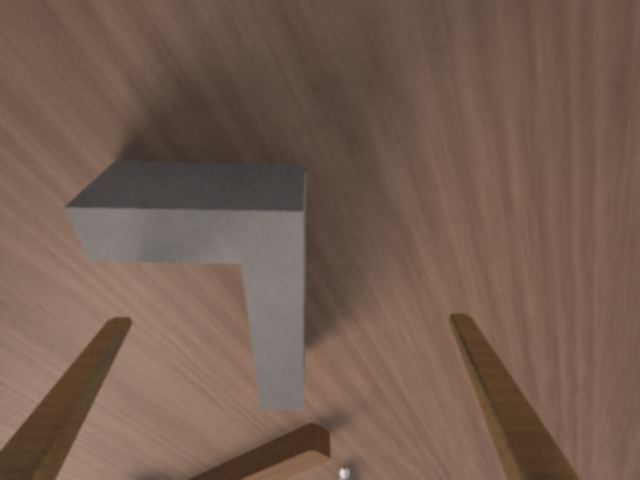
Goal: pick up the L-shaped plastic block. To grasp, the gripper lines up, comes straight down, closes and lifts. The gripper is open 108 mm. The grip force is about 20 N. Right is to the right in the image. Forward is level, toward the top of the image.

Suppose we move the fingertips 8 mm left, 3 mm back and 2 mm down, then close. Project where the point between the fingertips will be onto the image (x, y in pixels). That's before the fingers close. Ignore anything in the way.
(268, 319)

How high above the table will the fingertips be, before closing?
36 mm

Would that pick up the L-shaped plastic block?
No.
